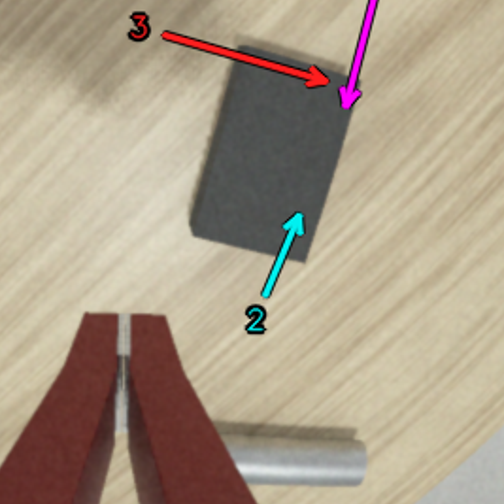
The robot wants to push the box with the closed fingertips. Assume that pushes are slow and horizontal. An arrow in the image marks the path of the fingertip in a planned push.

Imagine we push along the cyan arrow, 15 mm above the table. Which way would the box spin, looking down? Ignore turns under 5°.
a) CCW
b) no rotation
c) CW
a

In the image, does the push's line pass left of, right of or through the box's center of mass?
Right of it

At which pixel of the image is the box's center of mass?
(273, 154)

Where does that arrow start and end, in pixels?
From (265, 294) to (299, 215)
